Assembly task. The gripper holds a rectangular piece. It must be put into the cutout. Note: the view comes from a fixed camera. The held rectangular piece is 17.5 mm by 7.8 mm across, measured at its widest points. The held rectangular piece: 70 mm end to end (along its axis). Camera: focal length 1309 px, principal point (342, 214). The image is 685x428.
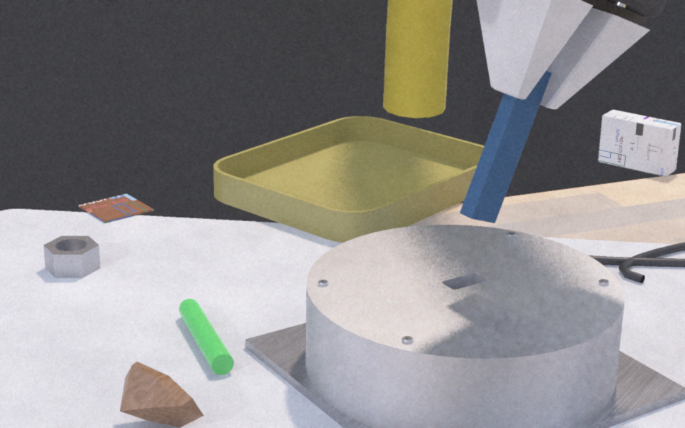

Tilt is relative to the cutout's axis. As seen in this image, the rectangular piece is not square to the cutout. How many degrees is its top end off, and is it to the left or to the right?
17 degrees, to the right
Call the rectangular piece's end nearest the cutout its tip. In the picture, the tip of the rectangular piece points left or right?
left
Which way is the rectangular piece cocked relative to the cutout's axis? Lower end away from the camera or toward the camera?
Toward
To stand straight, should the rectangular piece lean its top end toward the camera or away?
toward
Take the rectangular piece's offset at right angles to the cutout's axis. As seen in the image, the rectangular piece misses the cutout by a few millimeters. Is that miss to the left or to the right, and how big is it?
To the right, 4.1 mm
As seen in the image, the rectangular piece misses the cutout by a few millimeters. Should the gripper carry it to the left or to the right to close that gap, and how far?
To the left, 4.1 mm
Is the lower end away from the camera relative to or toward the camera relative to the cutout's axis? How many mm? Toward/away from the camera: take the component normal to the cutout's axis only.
Toward, 4.7 mm
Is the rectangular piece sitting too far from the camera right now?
No
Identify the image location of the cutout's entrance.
(464, 281)
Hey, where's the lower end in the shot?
(477, 218)
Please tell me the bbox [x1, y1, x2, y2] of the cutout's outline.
[439, 272, 488, 290]
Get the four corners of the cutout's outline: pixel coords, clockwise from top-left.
(439, 281), (474, 272), (488, 280), (453, 290)
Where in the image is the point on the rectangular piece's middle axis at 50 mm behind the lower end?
(517, 110)
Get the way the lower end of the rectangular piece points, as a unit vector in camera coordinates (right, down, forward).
[-0.33, 0.93, 0.16]
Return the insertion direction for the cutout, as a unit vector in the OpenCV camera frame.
[-0.02, 0.93, 0.37]
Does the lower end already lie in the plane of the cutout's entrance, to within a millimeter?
No
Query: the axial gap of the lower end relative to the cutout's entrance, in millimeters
32.8 mm
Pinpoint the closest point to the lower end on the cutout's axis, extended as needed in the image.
(468, 213)
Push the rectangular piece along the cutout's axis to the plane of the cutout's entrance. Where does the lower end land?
(473, 286)
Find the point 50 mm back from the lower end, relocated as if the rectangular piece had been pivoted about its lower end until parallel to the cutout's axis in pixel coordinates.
(483, 108)
